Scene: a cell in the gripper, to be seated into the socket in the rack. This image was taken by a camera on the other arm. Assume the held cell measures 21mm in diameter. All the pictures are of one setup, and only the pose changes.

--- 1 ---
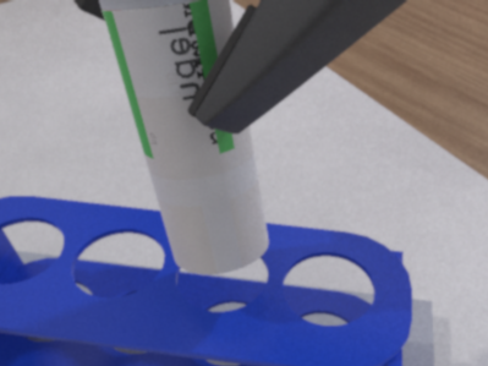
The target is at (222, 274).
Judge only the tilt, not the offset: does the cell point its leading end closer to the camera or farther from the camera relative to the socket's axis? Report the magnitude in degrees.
18.0° closer

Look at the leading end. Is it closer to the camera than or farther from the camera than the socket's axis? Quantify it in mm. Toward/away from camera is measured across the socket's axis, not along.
1.6 mm closer
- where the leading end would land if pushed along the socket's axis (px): (226, 278)
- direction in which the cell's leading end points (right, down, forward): [0.10, 0.81, 0.58]

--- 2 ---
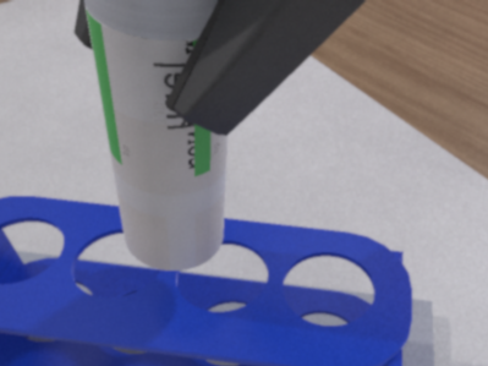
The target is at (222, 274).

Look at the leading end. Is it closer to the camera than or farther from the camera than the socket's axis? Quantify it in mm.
2.6 mm farther
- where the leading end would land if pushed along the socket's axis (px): (183, 272)
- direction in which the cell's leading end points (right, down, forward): [-0.15, 0.61, 0.78]

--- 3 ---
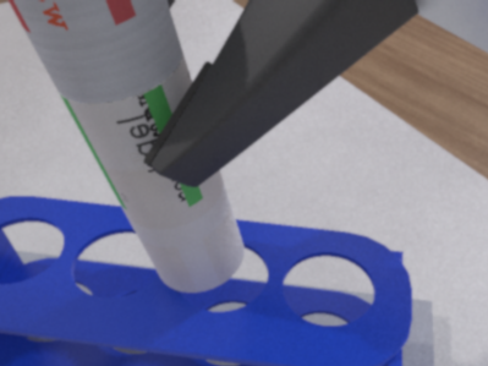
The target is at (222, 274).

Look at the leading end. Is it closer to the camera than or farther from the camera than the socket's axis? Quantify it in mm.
3.5 mm farther
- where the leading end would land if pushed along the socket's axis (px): (202, 265)
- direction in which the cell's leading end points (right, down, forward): [0.12, 0.59, 0.80]

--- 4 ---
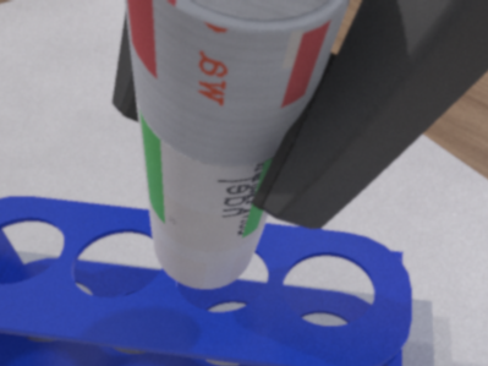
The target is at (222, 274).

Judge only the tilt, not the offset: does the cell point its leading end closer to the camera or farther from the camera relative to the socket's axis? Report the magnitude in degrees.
21.3° farther

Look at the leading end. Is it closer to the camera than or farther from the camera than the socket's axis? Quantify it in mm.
3.1 mm closer
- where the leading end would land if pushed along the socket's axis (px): (212, 285)
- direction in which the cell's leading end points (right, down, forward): [-0.22, 0.30, 0.93]

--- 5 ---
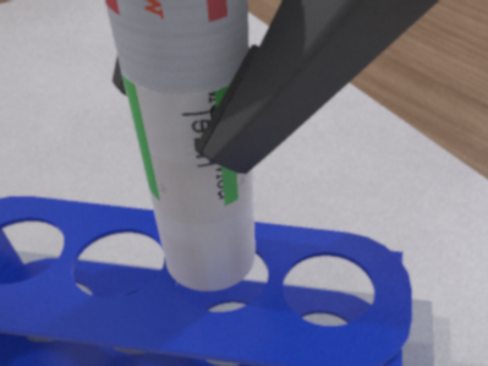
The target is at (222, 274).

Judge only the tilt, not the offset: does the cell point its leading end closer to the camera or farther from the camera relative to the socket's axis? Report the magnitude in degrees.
0.8° closer

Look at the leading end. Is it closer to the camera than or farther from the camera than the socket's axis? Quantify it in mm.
3.4 mm farther
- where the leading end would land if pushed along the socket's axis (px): (212, 264)
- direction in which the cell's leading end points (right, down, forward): [-0.05, 0.62, 0.78]
